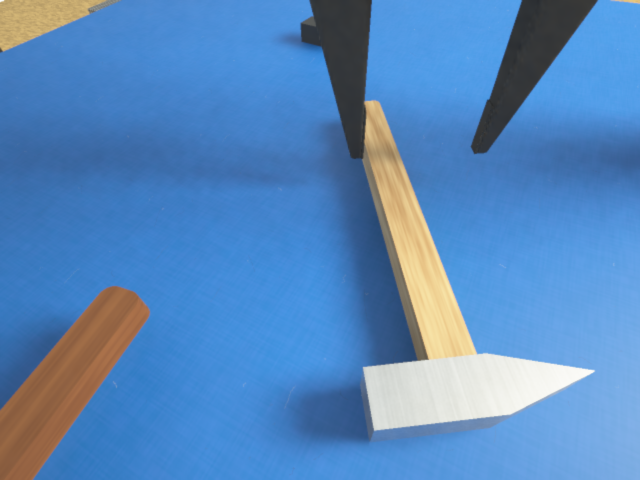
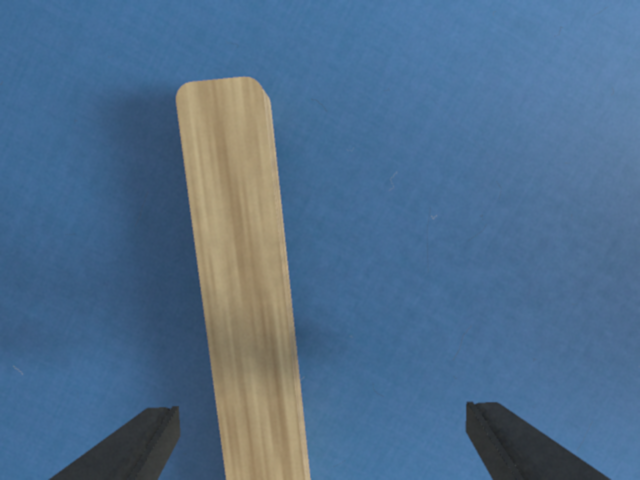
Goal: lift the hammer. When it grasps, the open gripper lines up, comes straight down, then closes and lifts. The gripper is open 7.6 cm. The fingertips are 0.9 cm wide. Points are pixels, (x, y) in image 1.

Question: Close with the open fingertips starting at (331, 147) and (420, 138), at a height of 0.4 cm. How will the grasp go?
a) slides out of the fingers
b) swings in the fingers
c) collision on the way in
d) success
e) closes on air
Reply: b
